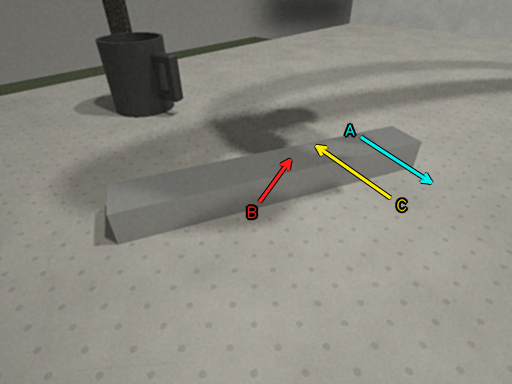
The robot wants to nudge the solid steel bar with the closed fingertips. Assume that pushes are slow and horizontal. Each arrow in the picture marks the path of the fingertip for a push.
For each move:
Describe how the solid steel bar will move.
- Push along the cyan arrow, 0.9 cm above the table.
It slides, and turns clockwise by about 25° (seen from above).
